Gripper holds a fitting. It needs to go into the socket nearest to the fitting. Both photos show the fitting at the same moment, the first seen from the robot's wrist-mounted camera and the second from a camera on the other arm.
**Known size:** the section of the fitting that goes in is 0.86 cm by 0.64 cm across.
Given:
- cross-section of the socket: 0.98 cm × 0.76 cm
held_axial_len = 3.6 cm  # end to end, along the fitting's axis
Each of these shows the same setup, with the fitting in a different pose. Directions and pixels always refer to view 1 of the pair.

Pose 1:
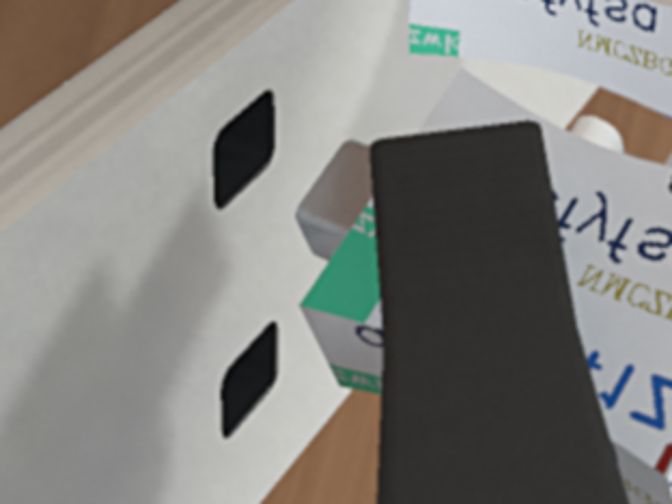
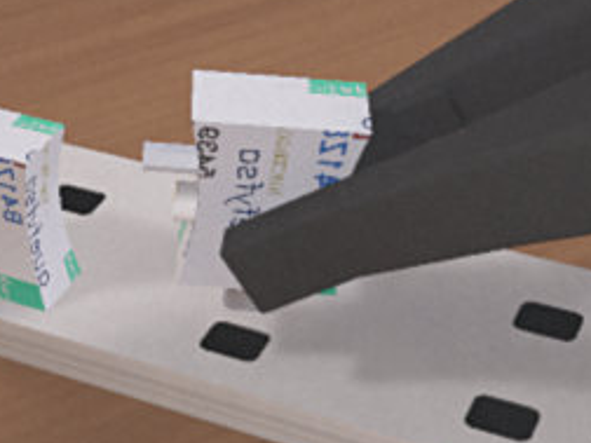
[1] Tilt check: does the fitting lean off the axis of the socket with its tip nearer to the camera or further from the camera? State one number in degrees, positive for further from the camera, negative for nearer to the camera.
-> 6.3
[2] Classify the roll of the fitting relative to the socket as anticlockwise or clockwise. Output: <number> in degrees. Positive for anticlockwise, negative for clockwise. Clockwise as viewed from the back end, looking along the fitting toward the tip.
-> 25.2

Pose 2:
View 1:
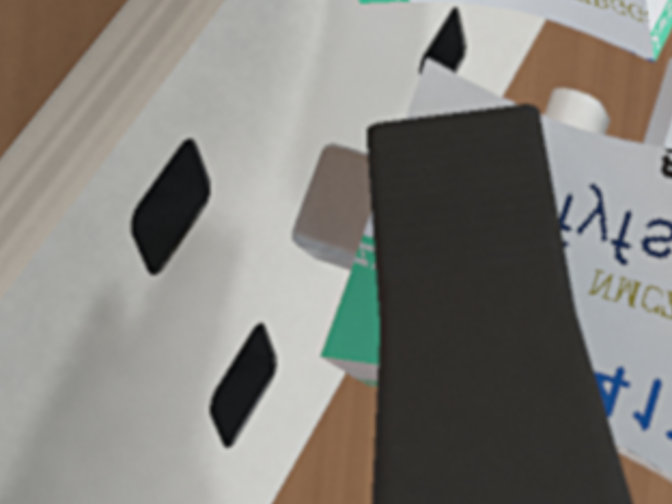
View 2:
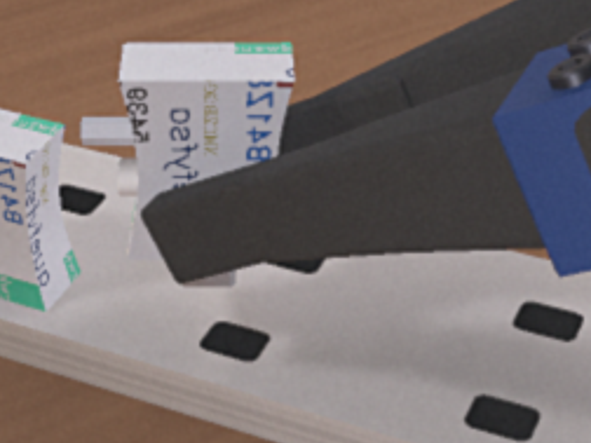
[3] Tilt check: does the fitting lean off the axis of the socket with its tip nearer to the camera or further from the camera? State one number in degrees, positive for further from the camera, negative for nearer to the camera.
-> -3.4
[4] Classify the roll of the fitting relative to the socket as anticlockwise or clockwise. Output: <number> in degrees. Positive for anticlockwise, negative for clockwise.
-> 25.1

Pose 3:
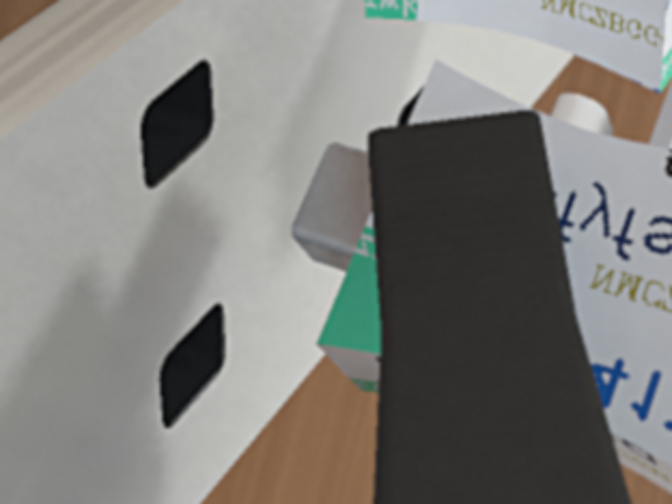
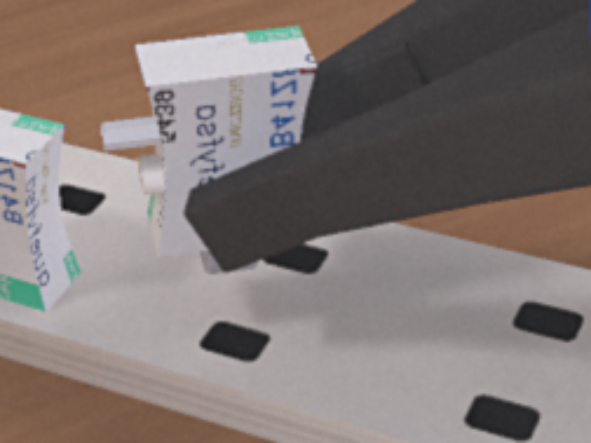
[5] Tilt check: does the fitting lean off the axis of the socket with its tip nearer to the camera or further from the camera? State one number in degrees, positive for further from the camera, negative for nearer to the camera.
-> 0.0
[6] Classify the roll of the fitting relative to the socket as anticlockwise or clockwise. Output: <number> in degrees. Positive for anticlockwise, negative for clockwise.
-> 35.3
